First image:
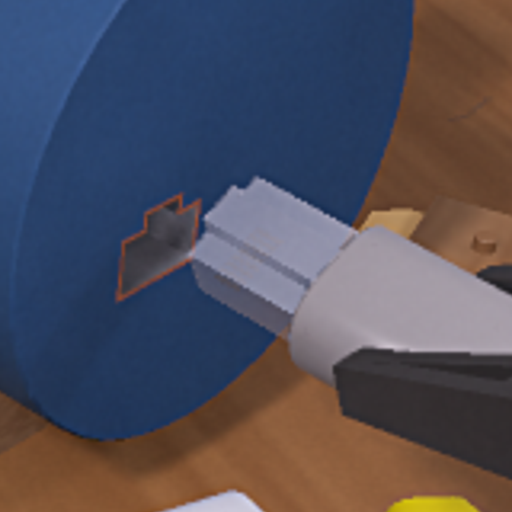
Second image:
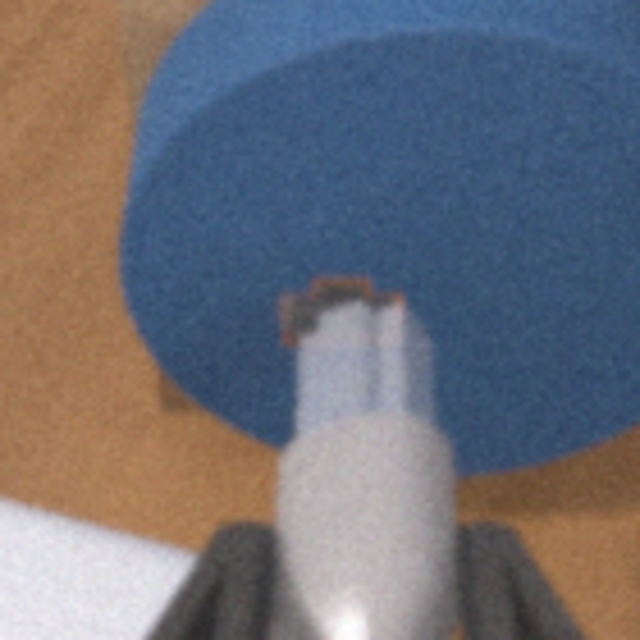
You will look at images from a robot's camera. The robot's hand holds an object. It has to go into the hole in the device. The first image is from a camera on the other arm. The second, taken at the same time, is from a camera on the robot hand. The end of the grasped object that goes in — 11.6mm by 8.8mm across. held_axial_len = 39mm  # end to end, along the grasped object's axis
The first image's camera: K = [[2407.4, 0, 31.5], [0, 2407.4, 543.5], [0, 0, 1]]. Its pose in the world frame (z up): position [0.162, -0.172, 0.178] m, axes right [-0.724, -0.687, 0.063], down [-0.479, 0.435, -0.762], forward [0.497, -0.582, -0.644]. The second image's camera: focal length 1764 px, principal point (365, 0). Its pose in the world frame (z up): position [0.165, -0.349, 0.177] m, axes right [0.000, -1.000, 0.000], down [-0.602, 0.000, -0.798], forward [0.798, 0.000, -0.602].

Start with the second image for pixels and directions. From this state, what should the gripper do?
Twist the object 27.1° clockwise, as seen from its tail end. Move the object 0.26 cm left and 0.45 cm to the far side. Then push it straight in.
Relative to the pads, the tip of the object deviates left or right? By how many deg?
Right, 0.1°
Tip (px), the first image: (226, 232)
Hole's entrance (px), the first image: (158, 250)
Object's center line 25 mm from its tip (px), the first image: (415, 339)
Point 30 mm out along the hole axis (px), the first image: (379, 374)
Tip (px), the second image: (365, 337)
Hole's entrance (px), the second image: (341, 319)
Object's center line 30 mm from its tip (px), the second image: (365, 596)
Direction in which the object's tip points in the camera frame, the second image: [0.00, -0.62, 0.79]
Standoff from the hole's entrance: 0.67 cm
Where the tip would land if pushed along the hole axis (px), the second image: (365, 289)
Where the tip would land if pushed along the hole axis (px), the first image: (178, 206)
